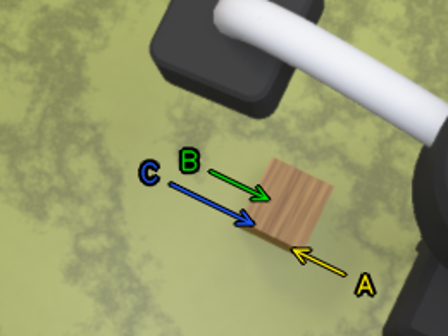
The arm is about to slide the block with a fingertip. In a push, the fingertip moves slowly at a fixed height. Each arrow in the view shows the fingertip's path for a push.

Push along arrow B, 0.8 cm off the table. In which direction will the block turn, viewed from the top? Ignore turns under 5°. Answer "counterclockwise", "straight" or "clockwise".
straight
